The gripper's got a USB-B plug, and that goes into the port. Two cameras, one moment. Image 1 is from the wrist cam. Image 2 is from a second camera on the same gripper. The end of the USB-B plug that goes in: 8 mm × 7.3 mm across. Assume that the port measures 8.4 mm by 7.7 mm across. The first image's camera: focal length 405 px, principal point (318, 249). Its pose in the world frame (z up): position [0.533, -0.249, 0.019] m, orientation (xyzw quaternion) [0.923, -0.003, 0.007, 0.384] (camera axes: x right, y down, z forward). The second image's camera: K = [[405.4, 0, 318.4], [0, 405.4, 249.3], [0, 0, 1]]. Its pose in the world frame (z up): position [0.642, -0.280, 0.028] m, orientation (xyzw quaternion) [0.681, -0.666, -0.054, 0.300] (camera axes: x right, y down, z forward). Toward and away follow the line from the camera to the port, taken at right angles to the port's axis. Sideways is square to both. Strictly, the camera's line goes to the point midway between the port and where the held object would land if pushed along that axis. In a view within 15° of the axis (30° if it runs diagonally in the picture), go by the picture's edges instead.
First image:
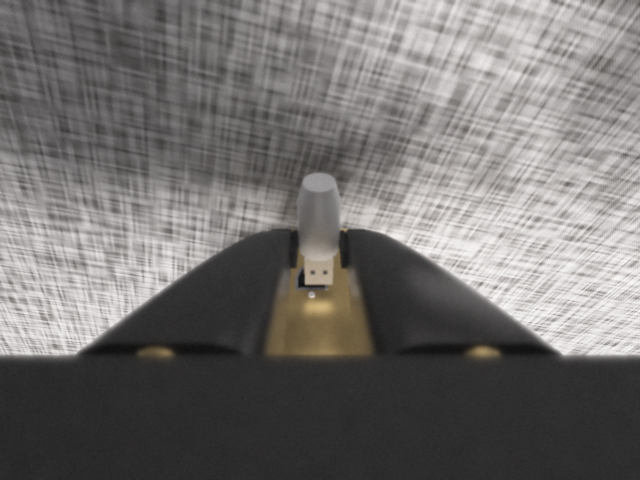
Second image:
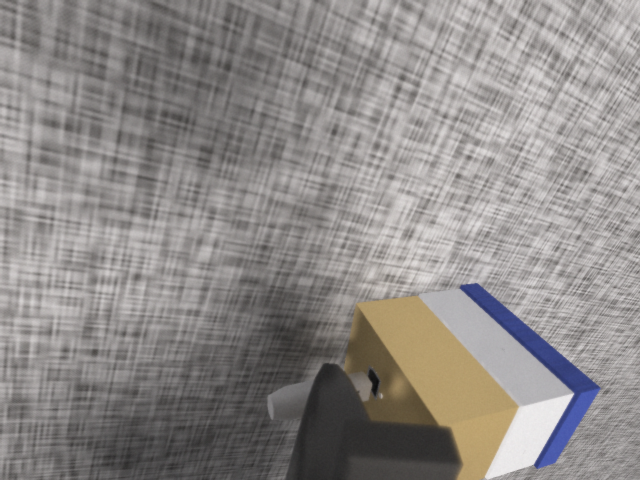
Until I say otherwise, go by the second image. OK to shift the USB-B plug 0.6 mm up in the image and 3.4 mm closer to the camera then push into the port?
No. That move goes the wrong way. Swing the USB-B plug's tail end 2° up in the image, pivoting on its leading end. Shift the USB-B plug 0.6 mm up in the image and 3.4 mm farther from the camera. Then push it straight in.
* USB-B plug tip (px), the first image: (318, 275)
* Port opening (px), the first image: (311, 278)
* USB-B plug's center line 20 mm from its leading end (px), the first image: (318, 227)
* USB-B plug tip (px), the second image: (366, 384)
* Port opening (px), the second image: (372, 381)
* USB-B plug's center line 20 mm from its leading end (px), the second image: (313, 397)
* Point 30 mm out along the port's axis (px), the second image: (294, 396)
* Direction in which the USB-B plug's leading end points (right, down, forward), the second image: [0.92, -0.09, 0.38]
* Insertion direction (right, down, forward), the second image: [0.94, -0.07, 0.34]
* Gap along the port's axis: 4.4 mm
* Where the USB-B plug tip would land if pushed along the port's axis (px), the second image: (377, 382)
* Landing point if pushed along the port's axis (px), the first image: (318, 284)
